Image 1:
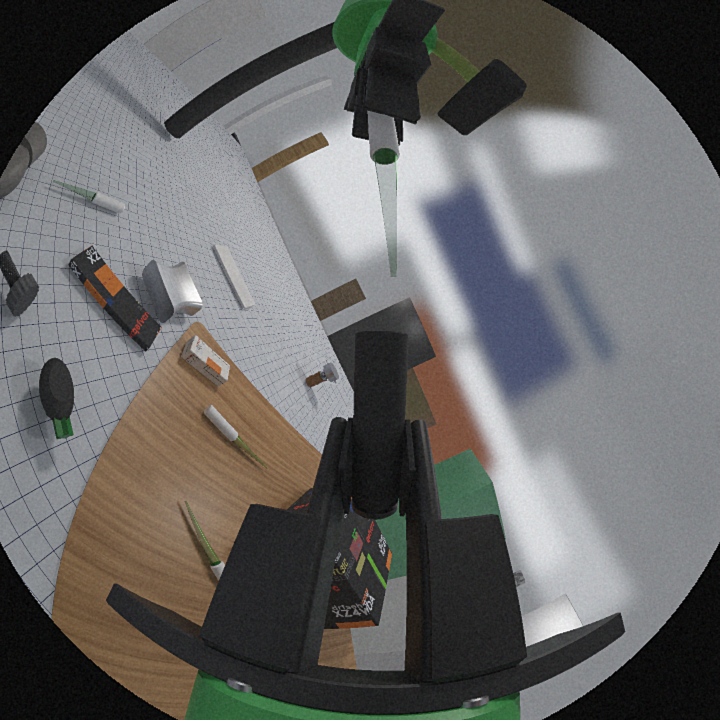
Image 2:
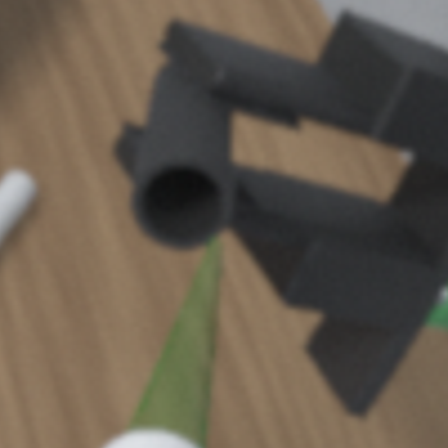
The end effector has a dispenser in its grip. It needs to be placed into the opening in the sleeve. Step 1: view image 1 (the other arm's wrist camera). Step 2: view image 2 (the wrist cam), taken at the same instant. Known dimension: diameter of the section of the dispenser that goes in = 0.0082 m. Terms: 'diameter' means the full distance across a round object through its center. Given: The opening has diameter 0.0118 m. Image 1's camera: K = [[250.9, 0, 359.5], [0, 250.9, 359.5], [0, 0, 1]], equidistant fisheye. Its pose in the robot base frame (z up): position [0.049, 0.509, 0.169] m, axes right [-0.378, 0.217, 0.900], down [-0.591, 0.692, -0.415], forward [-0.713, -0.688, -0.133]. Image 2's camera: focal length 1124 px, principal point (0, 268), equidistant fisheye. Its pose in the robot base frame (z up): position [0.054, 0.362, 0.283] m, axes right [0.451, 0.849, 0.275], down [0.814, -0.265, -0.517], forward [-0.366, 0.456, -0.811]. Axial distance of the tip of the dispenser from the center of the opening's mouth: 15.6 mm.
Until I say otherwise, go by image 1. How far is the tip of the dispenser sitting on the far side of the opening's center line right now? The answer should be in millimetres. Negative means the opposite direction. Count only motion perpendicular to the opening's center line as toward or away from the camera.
-4.0
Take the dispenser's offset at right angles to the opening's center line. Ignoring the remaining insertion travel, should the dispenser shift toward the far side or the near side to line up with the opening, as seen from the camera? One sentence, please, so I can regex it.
It should shift toward the far side.
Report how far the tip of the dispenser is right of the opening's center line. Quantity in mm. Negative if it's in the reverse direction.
3.1
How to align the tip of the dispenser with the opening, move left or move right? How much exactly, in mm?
left, 3.1 mm
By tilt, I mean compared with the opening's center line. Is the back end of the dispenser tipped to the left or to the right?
left
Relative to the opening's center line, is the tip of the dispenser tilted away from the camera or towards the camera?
towards
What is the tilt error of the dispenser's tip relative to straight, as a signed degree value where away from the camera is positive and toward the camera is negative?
-5°
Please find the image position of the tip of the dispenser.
(393, 276)
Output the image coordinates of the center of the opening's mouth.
(381, 333)
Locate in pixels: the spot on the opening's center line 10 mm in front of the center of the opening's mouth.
(382, 298)
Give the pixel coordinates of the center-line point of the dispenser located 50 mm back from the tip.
(385, 156)
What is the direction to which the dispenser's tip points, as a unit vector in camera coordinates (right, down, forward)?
[0.00, 1.00, -0.07]
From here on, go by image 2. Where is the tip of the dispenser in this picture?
(216, 243)
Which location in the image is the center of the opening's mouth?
(182, 203)
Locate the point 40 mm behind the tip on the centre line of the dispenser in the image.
(173, 414)
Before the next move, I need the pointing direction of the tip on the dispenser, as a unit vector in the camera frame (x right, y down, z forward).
[0.27, -0.43, 0.86]
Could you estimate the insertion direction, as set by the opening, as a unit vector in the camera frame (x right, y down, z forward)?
[0.18, -0.44, 0.88]
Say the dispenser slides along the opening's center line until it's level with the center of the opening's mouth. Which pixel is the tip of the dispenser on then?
(217, 197)
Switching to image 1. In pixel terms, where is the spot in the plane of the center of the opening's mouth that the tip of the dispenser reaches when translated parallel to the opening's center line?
(393, 332)
